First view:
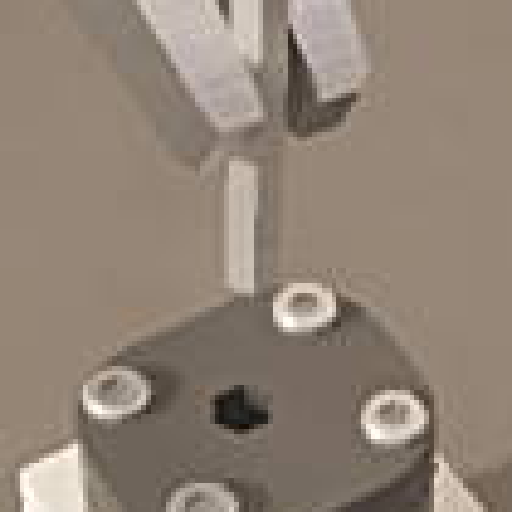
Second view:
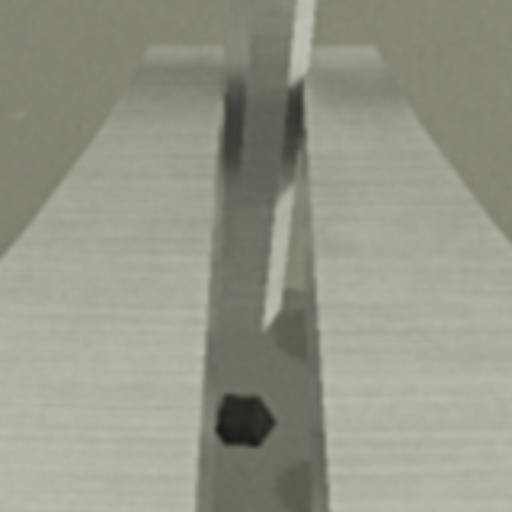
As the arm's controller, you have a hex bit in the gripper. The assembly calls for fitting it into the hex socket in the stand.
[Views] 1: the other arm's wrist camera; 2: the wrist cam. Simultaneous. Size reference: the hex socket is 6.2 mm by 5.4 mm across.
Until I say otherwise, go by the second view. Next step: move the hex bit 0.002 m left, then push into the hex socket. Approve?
Not yet. That move goes the wrong way. Swing the hex bit's back end 4 degrees right, pivoting on its leading end. Shift the hex bit 0.002 m right. Then slide it straight in.

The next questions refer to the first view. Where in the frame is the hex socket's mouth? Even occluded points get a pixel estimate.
(242, 409)

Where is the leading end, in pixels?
(252, 276)

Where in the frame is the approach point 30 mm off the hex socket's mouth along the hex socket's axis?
(231, 180)

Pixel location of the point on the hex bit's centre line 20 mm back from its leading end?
(257, 108)

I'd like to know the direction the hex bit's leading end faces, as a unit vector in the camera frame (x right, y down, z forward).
[-0.09, 0.77, 0.63]

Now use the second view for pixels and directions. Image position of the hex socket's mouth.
(241, 420)

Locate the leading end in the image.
(245, 309)

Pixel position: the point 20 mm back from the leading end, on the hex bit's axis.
(259, 149)

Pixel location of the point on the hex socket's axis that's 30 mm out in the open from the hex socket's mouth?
(289, 208)

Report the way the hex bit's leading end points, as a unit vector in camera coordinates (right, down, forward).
[-0.06, 0.75, 0.66]

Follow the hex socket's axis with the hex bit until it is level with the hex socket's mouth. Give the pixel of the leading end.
(222, 420)

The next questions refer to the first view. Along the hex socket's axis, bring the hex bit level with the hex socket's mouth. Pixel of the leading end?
(257, 401)
